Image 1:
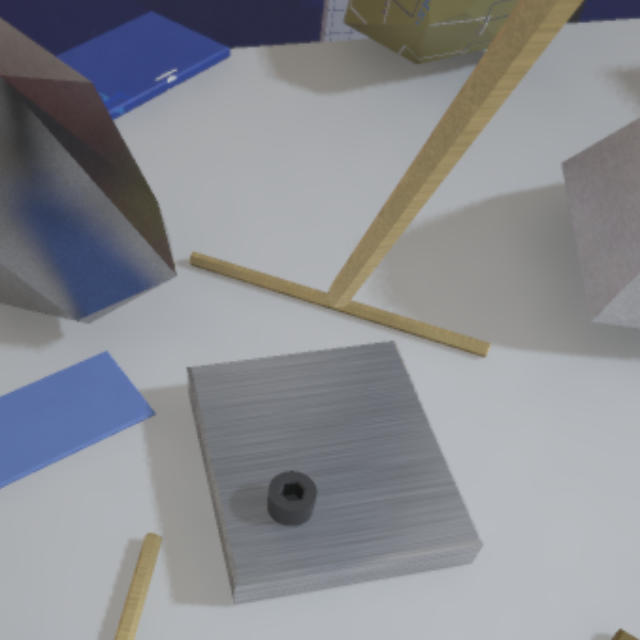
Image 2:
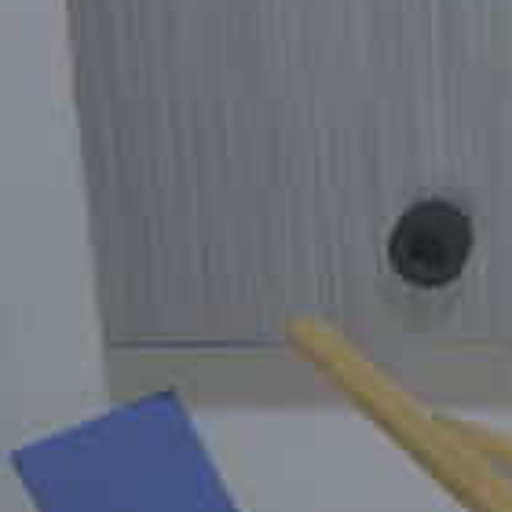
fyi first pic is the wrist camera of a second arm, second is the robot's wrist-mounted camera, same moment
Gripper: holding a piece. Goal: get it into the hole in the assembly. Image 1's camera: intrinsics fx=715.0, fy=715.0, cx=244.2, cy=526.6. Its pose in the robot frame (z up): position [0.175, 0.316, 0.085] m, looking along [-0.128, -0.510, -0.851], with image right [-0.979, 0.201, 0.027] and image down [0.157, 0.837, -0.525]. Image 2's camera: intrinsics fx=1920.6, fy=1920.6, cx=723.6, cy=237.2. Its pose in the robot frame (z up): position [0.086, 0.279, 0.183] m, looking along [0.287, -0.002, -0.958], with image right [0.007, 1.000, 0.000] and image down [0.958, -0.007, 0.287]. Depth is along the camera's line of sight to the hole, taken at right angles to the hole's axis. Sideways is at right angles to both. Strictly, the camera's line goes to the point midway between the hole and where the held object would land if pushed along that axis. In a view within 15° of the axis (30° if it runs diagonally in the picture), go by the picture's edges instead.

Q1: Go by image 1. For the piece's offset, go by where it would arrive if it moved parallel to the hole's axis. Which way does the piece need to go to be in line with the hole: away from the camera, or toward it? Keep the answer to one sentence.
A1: It needs to go toward the camera.
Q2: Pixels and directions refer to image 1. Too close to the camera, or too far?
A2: Too far.
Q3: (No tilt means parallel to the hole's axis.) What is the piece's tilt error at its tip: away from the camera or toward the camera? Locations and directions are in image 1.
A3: The tip is off by 27° away from the camera.
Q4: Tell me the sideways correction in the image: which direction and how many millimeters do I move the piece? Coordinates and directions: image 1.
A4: Left, 2.1 mm
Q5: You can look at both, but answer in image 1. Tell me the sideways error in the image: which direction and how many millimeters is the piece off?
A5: Right, 2.1 mm
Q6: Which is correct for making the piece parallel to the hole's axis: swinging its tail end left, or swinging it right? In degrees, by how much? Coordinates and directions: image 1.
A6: left, 11°
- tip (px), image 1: (337, 296)
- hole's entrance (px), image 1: (292, 490)
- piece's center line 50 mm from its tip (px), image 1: (524, 36)
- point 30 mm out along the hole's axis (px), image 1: (310, 374)
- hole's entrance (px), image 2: (427, 250)
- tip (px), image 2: (305, 332)
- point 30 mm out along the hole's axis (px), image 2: (381, 341)
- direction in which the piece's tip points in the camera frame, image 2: [-0.49, -0.23, 0.84]
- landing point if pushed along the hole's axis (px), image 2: (379, 213)
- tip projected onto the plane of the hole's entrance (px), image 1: (308, 464)
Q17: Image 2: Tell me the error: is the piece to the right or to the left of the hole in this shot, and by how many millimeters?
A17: To the left, 6.7 millimeters
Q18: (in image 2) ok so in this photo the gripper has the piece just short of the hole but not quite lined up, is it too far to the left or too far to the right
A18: too far to the left
